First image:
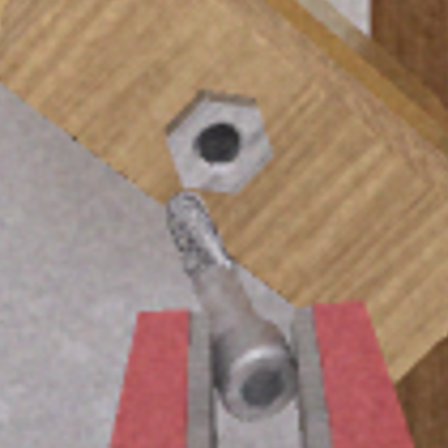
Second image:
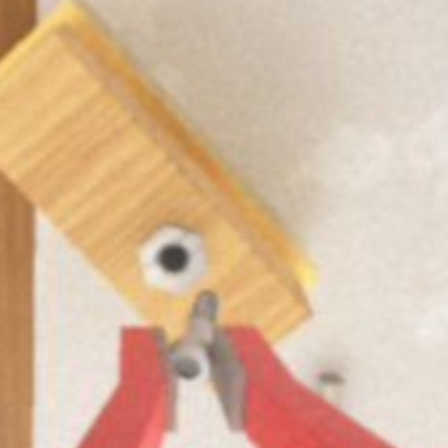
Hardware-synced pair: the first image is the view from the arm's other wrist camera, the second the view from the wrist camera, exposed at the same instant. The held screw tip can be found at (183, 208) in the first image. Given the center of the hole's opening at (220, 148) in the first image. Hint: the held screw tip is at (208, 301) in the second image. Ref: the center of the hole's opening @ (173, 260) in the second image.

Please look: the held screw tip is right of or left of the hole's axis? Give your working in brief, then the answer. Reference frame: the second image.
Tip at (208, 301), hole at (173, 260)
Gap along the axis ≈ 19.8 mm
Pushed straight in, it lands at (205, 272)
Its miss has a component of 31.7 px right
Scale that way ≈ 4.12 px/mm
Offset = 31.7 / 4.12 = 7.7 mm
Final answer: right
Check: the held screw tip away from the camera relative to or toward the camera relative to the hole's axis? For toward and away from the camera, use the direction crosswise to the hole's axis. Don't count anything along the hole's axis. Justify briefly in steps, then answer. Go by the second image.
The second image: tip at (208, 301), hole at (173, 260)
The first image: tip at (183, 208), hole at (220, 148)
Let g be the gap along the axis, d the offset away from the second image's camera, and s the offset to the right in the second image
s ≈ 7.7 mm
In the second image it looks 9.0 mm out along the axis: 0.31 g + 0.95 d - 0.05 s = 9.0
In the first image it looks 6.6 mm out along the axis: 0.51 g - 0.85 d - 0.09 s = 6.6
Solving: g = 19.9 mm, d = 3.4 mm
Final answer: away
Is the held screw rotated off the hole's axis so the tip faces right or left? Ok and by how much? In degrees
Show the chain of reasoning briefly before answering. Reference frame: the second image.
Tip at (208, 301)
30 mm back along its center line: (191, 355)
If it were straight, that would be at (213, 356)
The difference has a component of 21.6 px left
At about 5.27 px/mm, that's 21.6 / 5.27 = 4.1 mm
Its rear end leans asin(4.1 / 30) = 8° that way, so its tip points right
Final answer: right, 8°
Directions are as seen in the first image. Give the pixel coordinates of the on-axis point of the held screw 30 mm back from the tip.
(246, 351)
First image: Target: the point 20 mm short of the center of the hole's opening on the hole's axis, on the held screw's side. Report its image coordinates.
(239, 219)
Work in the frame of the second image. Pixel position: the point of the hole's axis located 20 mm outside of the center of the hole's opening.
(173, 288)
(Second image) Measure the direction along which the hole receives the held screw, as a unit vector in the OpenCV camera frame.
[0.09, -0.28, 0.95]
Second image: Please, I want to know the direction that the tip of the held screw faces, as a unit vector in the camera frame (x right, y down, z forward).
[0.23, -0.28, 0.93]
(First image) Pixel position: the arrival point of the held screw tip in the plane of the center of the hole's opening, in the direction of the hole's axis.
(170, 138)
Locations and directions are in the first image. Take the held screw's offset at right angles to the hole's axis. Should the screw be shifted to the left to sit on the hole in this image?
No
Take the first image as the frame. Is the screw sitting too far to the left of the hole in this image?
Yes
